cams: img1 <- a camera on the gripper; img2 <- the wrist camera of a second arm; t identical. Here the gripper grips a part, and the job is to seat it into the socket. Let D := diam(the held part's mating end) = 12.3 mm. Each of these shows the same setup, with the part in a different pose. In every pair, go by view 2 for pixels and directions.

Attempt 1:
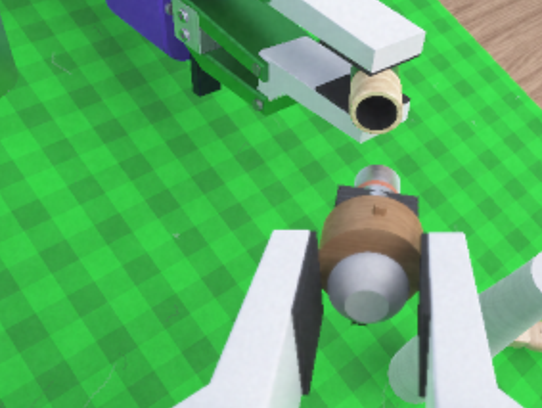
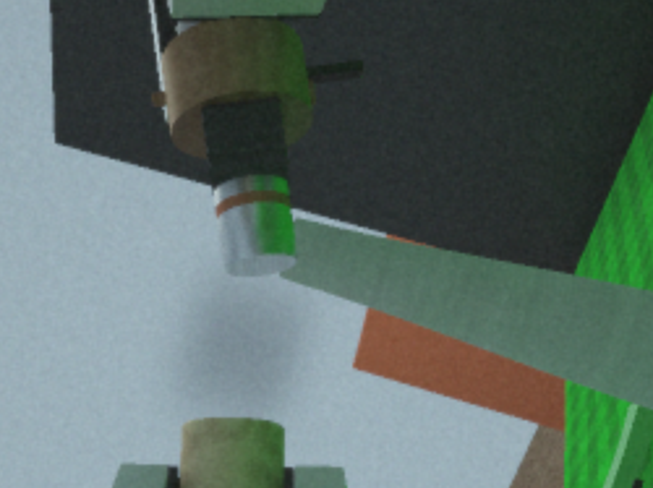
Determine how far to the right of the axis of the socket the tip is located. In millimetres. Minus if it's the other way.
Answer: 4
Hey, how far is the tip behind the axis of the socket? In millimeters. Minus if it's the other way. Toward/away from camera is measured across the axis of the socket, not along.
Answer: 0
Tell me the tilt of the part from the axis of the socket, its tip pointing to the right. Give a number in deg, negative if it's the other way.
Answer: 9
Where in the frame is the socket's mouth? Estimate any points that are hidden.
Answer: [233, 426]
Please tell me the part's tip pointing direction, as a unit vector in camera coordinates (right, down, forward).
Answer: [0.14, 0.99, -0.08]
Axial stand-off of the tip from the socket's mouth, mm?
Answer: 27 mm

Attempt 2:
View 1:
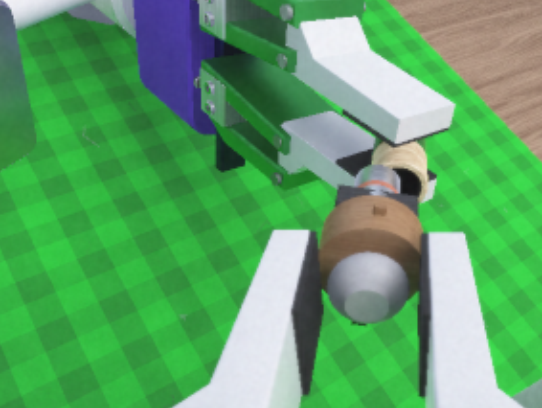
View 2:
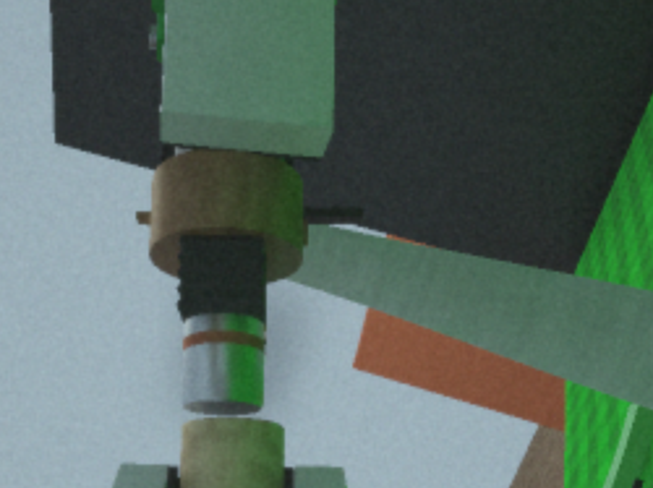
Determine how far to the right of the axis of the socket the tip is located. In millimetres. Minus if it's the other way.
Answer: -2
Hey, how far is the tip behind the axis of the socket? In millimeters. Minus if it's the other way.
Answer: -6
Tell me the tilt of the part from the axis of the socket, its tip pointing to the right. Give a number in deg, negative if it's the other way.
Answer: 0
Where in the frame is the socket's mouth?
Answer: [233, 426]
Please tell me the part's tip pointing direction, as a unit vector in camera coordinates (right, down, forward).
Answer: [-0.01, 0.98, -0.18]
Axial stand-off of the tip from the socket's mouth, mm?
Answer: 2 mm

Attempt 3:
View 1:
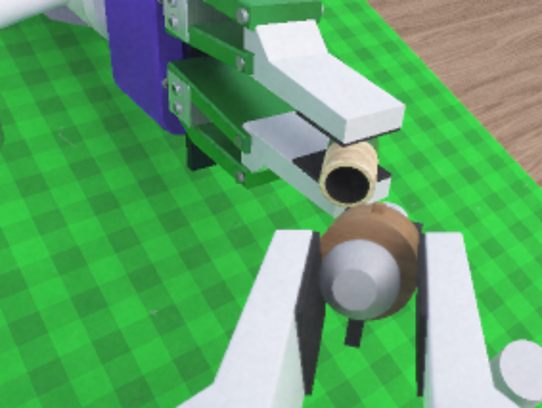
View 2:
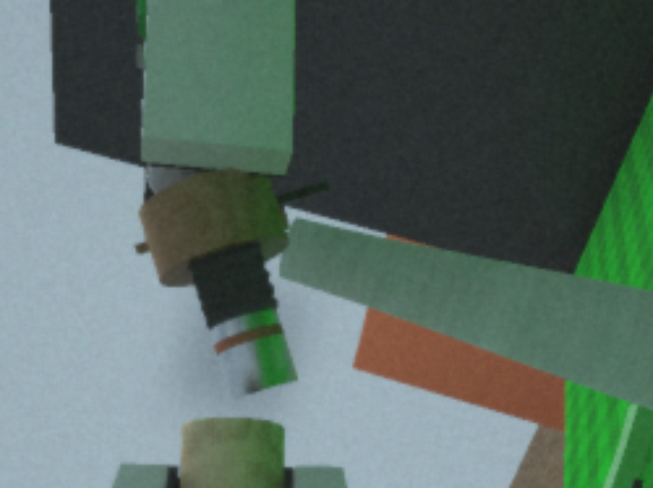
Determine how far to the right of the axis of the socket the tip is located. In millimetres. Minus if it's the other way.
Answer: 5
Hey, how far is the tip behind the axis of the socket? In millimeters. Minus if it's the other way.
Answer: 12
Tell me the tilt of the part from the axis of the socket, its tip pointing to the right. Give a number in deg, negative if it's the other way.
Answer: 19
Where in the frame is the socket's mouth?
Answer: [233, 426]
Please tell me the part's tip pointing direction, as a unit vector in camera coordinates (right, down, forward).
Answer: [0.30, 0.95, 0.00]
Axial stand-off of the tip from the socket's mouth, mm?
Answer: 9 mm
